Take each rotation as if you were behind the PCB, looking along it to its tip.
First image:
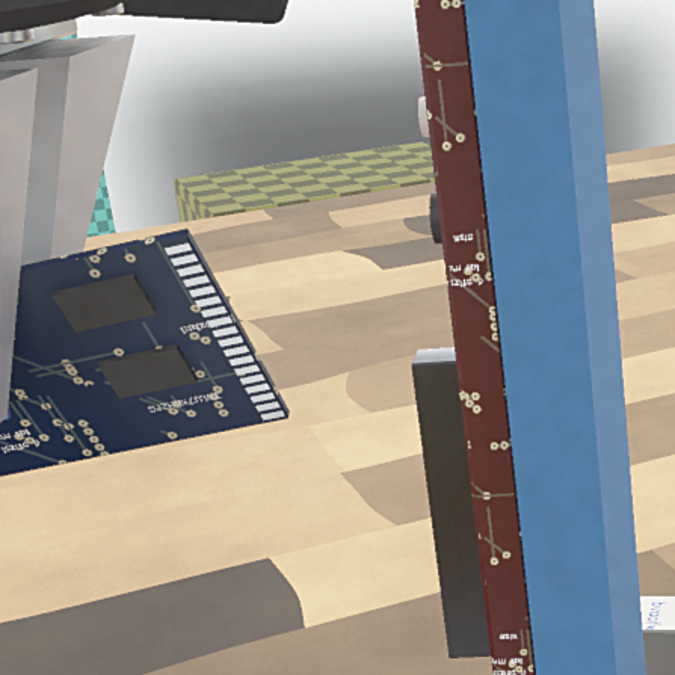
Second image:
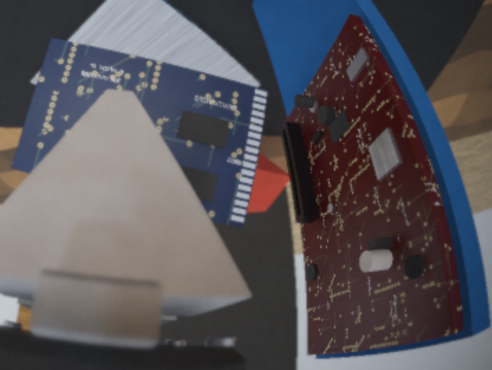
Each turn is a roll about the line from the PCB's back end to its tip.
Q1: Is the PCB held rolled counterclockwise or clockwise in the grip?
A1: clockwise

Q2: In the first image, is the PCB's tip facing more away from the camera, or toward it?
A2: toward

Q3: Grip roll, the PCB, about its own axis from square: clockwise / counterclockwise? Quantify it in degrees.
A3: clockwise, 24 deg
